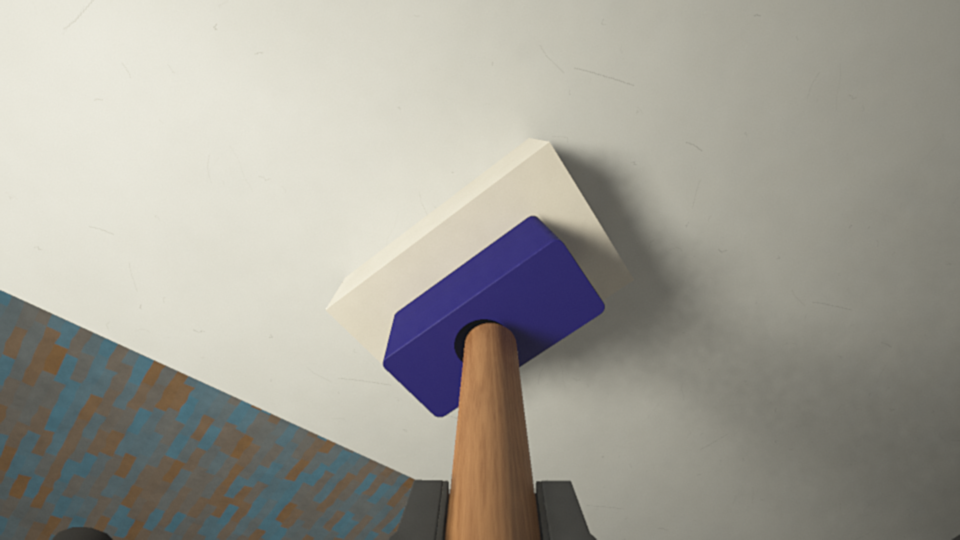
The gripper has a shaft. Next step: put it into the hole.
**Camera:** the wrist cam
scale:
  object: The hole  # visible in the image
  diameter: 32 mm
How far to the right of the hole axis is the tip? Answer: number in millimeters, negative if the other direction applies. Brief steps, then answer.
Tip at [490, 345], hole at [482, 344]
Gap along the axis ≈ 4.8 mm
Pushed straight in, it lands at [489, 340]
Its miss has a component of 7.5 px right
Scale that way ≈ 1.8 px/mm
Offset = 7.5 / 1.8 = 4.2 mm
So: +4.2
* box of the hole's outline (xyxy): [453, 319, 511, 368]
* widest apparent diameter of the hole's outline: 57 px
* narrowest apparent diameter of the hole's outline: 49 px
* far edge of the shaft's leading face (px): [494, 366]
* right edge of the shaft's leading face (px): [516, 342]
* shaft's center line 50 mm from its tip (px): [491, 411]
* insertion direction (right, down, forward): [-0.09, -0.36, 0.93]
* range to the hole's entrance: 21.4 cm
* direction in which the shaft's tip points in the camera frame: [0.02, -0.37, 0.93]
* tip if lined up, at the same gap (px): [483, 349]
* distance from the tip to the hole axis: 4.4 mm
